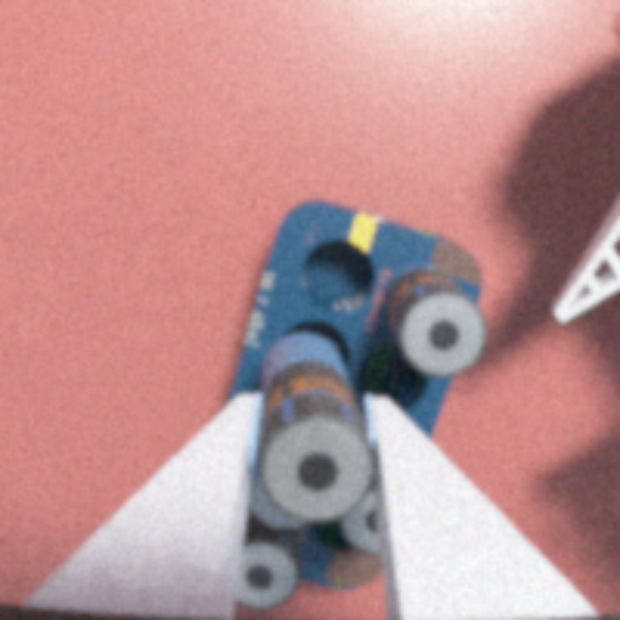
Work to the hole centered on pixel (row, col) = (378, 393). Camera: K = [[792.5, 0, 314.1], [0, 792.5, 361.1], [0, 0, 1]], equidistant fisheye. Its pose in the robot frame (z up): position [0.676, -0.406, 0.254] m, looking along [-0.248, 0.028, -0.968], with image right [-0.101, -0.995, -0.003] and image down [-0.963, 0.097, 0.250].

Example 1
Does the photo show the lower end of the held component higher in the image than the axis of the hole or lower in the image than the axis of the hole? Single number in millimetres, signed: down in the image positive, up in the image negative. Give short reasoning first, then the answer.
Tip at [302, 371], hole at [393, 378]
Gap along the axis ≈ 26.3 mm
Pushed straight in, it lands at [304, 348]
Its miss has a component of 29.8 px up in the image
Scale that way ≈ 3.27 px/mm
Offset = 29.8 / 3.27 = 9.1 mm
So: -9.1
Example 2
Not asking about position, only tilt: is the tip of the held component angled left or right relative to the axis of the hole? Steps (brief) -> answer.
Tip at [302, 371]
50 mm back along its center line: [312, 434]
If it were straight, that would be at [298, 436]
The difference has a component of 13.7 px right
At about 4.95 px/mm, that's 13.7 / 4.95 = 2.8 mm
Its tail end leans asin(2.8 / 50) = 3° that way, so its tip points left
So: left
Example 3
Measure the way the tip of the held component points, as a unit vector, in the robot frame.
[-0.01, 0.06, -1.00]
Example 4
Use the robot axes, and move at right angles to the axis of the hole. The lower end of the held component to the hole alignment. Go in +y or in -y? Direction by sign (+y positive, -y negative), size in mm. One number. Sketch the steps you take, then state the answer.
Move right ≈ 26.6 mm, along [-0.10, -0.99, 0.00]
Move down in the image ≈ 9.1 mm, along [-0.99, 0.10, 0.00]
y: 26.6 × -0.99 + 9.1 × 0.1 = -25.4 mm
So: -25.4
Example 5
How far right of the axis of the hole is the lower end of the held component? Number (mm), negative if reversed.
-26.6
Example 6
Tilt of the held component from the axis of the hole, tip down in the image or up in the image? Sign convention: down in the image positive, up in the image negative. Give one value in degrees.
+1
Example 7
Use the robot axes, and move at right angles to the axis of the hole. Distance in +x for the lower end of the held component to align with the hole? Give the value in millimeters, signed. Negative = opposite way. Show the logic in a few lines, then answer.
Move right ≈ 26.6 mm, along [-0.10, -0.99, 0.00]
Move down in the image ≈ 9.1 mm, along [-0.99, 0.10, 0.00]
x: 26.6 × -0.1 + 9.1 × -0.99 = -11.7 mm
So: -11.7
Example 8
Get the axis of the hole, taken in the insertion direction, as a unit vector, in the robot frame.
[0.00, 0.00, -1.00]
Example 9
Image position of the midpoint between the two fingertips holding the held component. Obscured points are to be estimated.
[312, 421]
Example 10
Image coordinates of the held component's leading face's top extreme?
[302, 332]
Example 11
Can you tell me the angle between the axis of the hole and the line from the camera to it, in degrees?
17 degrees
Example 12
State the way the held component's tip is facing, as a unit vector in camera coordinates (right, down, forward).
[-0.05, -0.24, 0.97]
